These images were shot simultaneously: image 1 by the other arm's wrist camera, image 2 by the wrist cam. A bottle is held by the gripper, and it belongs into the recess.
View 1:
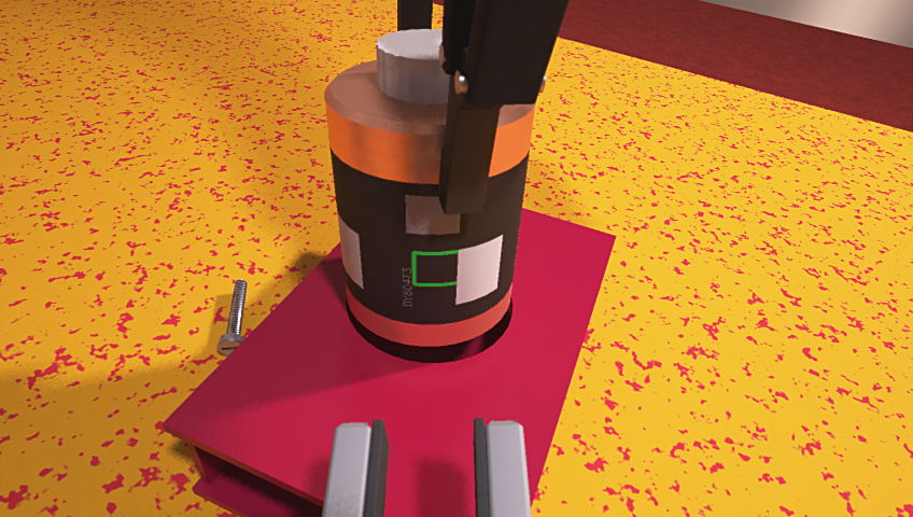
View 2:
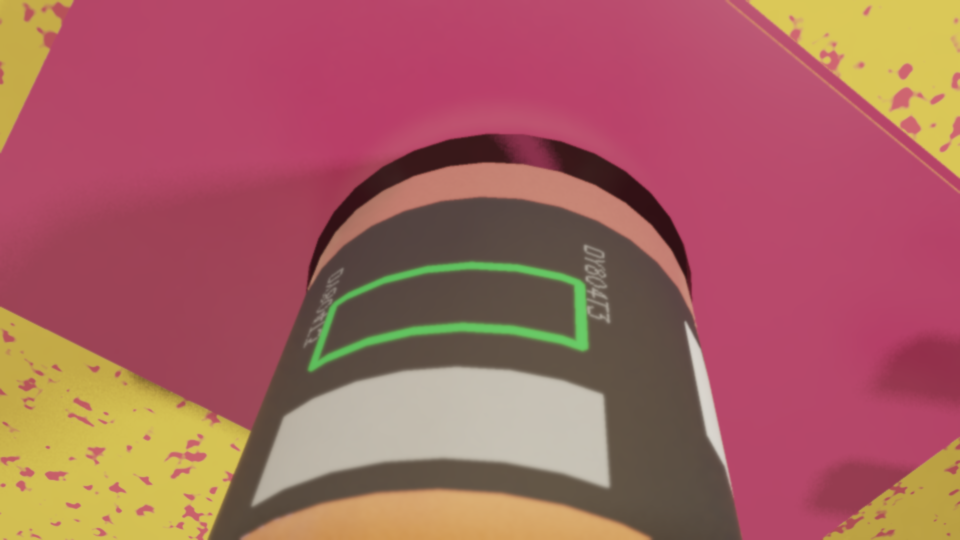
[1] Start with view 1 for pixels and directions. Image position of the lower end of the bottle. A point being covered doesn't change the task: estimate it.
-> [429, 291]
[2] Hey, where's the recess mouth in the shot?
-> [430, 297]
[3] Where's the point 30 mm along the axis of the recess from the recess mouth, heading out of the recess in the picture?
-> [435, 237]
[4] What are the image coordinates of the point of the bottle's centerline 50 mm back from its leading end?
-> [430, 177]
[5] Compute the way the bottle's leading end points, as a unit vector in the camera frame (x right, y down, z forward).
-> [-0.04, 0.79, 0.61]
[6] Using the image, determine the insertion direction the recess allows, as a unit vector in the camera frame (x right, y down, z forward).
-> [-0.09, 0.75, 0.65]
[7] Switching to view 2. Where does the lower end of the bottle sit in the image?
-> [499, 326]
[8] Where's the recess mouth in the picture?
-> [498, 311]
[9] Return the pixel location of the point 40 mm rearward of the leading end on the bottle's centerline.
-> [482, 512]
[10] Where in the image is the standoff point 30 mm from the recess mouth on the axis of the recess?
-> [502, 431]
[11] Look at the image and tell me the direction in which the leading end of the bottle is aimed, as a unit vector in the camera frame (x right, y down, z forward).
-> [0.07, -0.56, 0.83]
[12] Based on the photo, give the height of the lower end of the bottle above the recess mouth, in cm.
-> 0.34 cm
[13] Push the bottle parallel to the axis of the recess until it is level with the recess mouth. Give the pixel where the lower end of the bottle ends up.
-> [498, 314]
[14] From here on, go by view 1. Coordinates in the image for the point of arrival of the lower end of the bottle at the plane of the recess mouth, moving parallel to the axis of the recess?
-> [428, 297]
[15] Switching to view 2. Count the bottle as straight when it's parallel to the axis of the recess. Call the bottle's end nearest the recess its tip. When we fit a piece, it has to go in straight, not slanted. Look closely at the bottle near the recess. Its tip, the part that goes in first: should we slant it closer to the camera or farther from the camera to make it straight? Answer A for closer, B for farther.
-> B
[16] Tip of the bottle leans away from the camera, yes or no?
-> No
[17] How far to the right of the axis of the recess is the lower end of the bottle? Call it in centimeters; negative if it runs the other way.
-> -0.01
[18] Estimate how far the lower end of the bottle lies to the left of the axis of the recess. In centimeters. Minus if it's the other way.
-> 0.01
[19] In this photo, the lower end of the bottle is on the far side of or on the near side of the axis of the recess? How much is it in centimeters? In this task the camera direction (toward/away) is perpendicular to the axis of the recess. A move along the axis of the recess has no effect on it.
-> Far side, 0.06 cm
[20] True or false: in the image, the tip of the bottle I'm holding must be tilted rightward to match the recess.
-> False
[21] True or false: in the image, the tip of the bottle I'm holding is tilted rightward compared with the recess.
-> True
